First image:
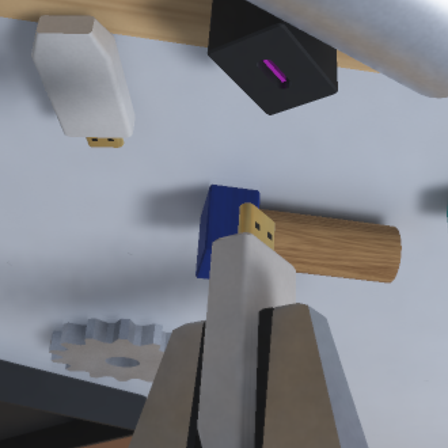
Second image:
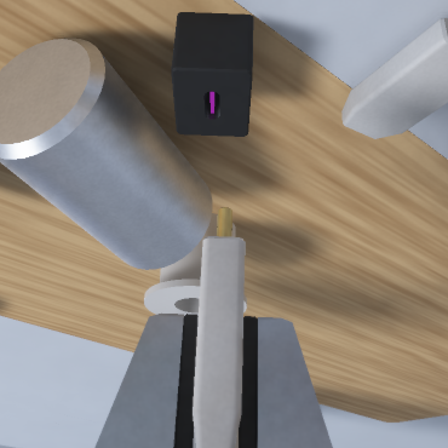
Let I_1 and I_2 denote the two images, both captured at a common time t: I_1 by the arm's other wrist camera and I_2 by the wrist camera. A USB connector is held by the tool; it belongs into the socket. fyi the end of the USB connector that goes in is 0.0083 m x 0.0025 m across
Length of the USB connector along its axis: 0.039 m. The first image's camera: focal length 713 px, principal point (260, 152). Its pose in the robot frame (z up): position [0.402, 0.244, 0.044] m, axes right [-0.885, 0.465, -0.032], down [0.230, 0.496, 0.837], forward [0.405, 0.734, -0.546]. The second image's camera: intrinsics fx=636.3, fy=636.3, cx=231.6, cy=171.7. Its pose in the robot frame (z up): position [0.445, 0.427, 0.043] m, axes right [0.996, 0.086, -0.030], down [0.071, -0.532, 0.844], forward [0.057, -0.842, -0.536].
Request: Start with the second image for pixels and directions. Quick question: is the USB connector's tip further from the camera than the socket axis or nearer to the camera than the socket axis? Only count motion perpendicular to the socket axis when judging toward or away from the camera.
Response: Nearer

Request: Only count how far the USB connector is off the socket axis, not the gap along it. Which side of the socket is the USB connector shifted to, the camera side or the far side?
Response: The camera side, 2 mm.
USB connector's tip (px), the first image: (257, 214)
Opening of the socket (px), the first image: (274, 74)
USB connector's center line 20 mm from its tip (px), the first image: (252, 338)
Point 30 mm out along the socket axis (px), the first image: (270, 230)
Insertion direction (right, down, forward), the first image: [0.03, -0.84, 0.55]
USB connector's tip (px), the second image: (225, 218)
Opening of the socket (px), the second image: (212, 105)
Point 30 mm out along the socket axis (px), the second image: (203, 244)
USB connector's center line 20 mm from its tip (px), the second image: (220, 332)
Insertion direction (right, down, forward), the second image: [0.03, -0.84, 0.54]
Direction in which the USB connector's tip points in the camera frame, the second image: [0.03, -0.85, 0.53]
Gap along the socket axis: 26 mm
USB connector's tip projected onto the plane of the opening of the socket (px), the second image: (229, 101)
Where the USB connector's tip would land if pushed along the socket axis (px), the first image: (262, 85)

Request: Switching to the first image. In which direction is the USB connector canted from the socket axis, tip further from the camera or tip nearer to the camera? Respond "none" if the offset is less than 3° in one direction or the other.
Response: none
